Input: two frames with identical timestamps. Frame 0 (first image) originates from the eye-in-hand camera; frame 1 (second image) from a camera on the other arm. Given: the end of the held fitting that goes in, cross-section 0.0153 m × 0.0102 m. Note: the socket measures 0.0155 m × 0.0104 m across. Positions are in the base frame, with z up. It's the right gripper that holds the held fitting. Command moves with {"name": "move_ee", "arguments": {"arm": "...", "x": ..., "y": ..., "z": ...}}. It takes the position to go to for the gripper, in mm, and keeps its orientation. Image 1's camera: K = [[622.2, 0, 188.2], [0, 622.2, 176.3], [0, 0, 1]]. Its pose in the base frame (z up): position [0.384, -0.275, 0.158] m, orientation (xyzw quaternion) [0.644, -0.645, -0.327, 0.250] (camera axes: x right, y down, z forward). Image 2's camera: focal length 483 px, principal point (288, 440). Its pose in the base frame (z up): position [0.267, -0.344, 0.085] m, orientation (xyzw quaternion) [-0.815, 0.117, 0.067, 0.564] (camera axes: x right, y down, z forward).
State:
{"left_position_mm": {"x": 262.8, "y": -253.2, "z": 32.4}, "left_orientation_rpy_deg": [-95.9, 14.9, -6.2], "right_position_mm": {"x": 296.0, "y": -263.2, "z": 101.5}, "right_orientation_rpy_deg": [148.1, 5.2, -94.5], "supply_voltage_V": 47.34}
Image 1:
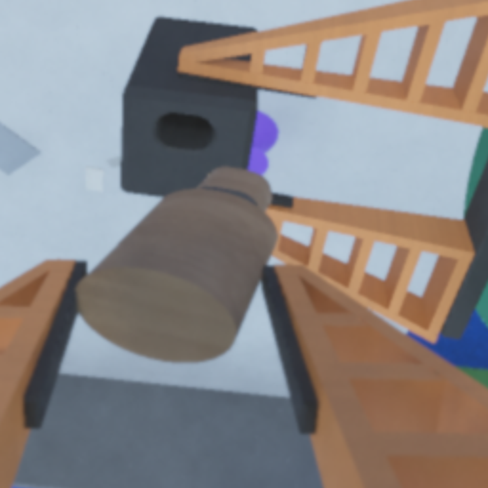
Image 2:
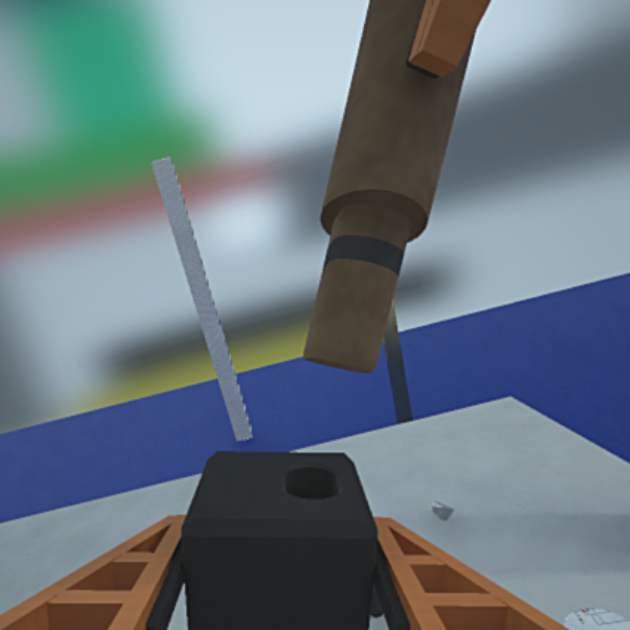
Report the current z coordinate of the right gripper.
101.5 mm

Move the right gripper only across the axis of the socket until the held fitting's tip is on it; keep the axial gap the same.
{"name": "move_ee", "arguments": {"arm": "right", "x": 295.5, "y": -248.4, "z": 101.8}}

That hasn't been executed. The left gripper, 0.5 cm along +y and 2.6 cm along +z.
{"name": "move_ee", "arguments": {"arm": "left", "x": 262.8, "y": -248.2, "z": 58.4}}
